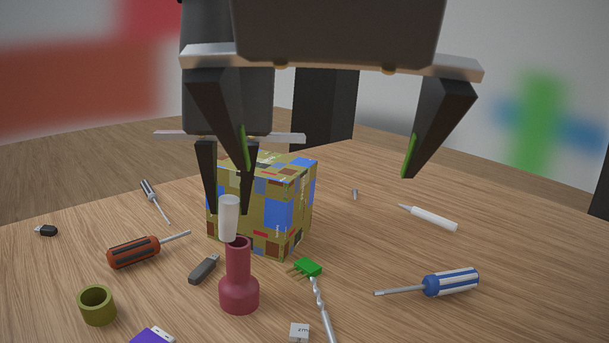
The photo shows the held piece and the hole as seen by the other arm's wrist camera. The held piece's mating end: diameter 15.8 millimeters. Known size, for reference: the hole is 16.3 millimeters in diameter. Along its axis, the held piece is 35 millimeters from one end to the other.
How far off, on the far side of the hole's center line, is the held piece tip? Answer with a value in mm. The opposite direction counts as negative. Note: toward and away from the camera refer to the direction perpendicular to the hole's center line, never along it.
3.7
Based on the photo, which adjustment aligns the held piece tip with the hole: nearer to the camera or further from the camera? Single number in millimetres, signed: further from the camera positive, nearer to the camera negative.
-3.7
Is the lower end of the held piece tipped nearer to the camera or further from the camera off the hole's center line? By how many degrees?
Further, 3°
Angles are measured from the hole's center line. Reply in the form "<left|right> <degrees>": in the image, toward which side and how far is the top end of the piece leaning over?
right 4
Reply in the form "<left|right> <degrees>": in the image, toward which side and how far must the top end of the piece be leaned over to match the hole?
left 4
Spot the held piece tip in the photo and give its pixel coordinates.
(227, 237)
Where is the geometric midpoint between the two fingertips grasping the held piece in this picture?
(229, 213)
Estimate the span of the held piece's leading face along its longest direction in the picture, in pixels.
17 px
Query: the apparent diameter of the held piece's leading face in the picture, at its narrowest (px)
10 px
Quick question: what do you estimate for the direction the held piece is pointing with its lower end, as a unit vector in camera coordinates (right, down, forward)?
[-0.15, 0.92, 0.37]
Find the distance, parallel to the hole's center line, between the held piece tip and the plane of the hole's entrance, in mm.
2.0 mm
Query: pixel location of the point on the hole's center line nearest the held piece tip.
(237, 239)
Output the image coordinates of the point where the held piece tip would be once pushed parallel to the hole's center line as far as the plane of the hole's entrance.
(227, 239)
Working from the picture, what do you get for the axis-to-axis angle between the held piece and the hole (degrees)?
5°
